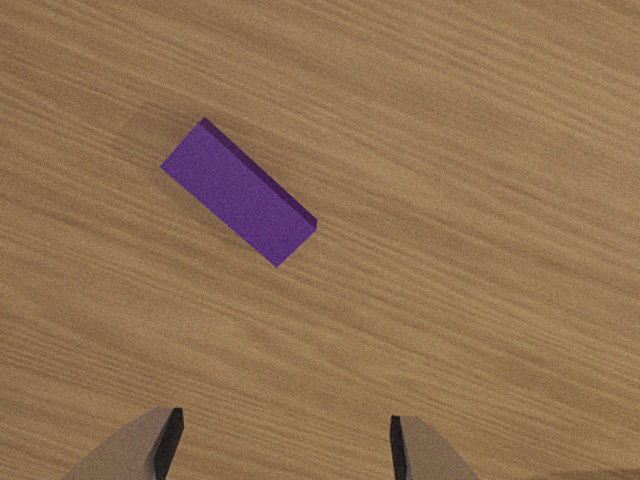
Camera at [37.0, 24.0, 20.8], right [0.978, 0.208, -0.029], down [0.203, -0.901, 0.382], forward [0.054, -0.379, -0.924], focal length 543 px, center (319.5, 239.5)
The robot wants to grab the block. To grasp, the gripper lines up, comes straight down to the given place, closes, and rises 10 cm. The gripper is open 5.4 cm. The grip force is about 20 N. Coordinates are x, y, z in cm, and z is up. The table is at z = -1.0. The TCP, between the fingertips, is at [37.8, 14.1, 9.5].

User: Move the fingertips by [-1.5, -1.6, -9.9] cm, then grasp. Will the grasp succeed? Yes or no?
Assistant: No

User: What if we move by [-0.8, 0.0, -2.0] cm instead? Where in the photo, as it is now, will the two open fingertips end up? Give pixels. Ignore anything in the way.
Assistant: [174, 366] and [357, 372]

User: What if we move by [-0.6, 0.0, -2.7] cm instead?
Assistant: [187, 353] and [362, 359]

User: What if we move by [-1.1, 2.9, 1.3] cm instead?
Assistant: [133, 345] and [380, 353]

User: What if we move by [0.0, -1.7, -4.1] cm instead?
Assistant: [209, 373] and [366, 379]

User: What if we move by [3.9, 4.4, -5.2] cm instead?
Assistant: [360, 225] and [527, 229]

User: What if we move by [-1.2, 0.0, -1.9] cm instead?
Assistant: [159, 364] and [342, 370]

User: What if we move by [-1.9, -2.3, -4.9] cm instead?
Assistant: [159, 363] and [309, 368]
